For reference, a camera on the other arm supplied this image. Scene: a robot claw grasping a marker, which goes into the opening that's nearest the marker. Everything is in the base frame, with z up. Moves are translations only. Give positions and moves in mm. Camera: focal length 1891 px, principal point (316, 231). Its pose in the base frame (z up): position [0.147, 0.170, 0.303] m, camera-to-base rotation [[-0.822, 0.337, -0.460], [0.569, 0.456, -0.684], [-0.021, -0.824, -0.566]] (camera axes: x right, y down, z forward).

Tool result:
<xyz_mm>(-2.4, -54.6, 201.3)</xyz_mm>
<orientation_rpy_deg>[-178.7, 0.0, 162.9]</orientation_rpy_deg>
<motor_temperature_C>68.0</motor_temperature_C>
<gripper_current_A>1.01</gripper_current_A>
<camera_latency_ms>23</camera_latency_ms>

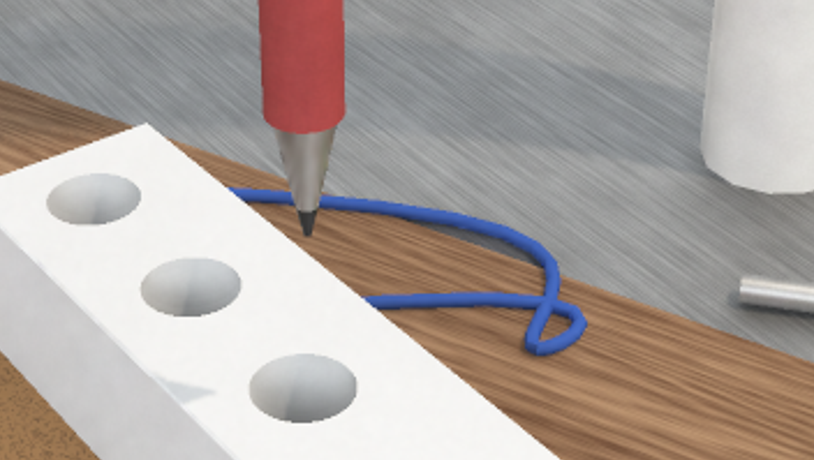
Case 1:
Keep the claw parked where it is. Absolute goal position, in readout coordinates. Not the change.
(-2.4, -54.6, 201.3)

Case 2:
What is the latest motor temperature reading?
68.0 C
